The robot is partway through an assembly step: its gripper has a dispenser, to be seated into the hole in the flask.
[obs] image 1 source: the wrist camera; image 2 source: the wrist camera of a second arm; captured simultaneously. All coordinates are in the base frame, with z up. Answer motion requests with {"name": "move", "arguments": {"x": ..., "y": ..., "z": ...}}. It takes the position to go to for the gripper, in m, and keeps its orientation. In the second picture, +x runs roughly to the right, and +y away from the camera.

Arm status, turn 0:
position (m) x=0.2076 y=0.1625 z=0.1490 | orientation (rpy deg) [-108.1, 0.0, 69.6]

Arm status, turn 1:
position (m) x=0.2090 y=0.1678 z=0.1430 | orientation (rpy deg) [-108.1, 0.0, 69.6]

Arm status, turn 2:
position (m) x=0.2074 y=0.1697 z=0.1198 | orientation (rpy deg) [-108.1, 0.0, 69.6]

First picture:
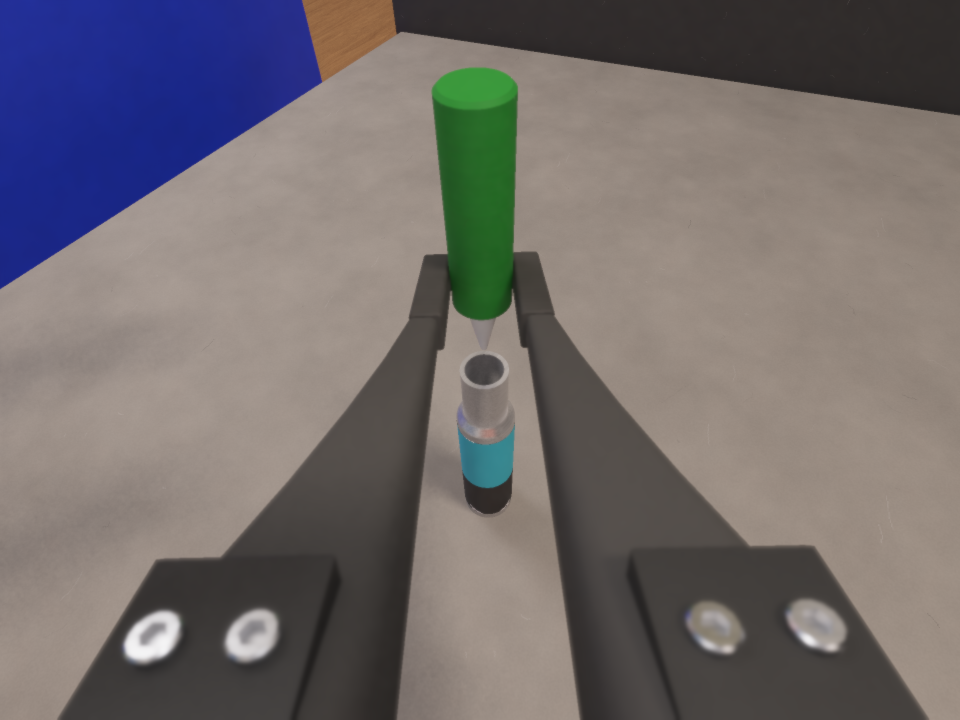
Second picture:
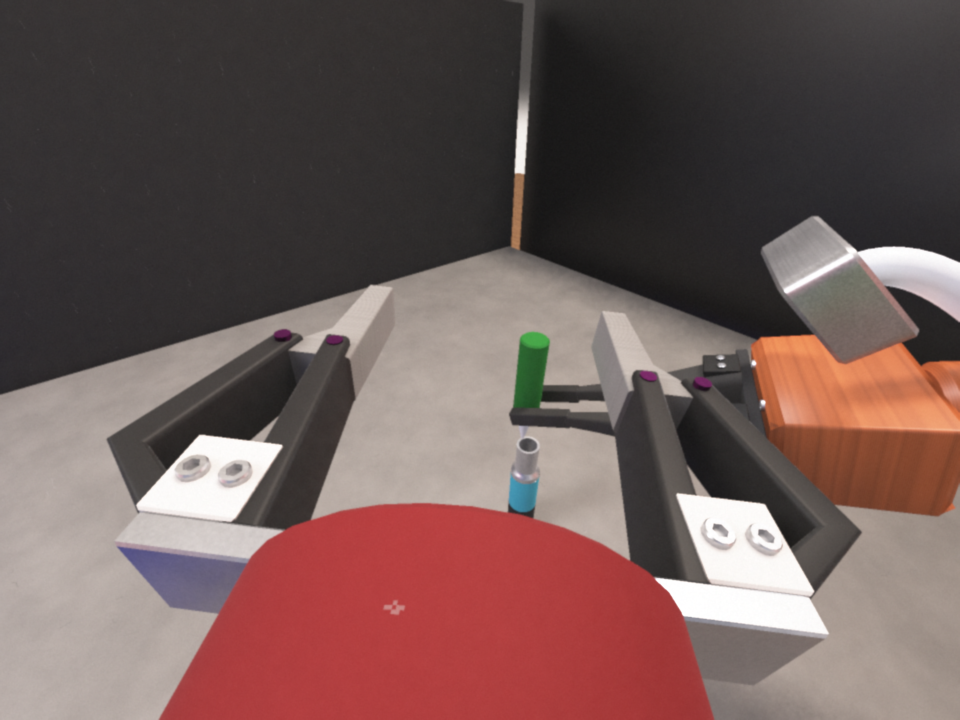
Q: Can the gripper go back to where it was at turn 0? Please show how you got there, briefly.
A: Now at x=0.2074 y=0.1697 z=0.1198
Move by x=0.0002 y=-0.0072 z=0.0292
x: 0.2074 + 0.0002 = 0.2076
y: 0.1697 - 0.0072 = 0.1625
z: 0.1198 + 0.0292 = 0.1490
Answer: {"name": "move", "arguments": {"x": 0.2076, "y": 0.1625, "z": 0.1490}}

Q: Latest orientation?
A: [-108.1, 0.0, 69.6]

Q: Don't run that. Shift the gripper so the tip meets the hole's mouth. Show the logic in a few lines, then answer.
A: Now at x=0.2074 y=0.1697 z=0.1198
Move by x=0.0043 y=-0.0016 z=-0.0054
x: 0.2074 + 0.0043 = 0.2117
y: 0.1697 - 0.0016 = 0.1681
z: 0.1198 - 0.0054 = 0.1144
Answer: {"name": "move", "arguments": {"x": 0.2117, "y": 0.1681, "z": 0.1144}}

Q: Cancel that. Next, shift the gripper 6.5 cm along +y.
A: {"name": "move", "arguments": {"x": 0.2074, "y": 0.2347, "z": 0.1198}}
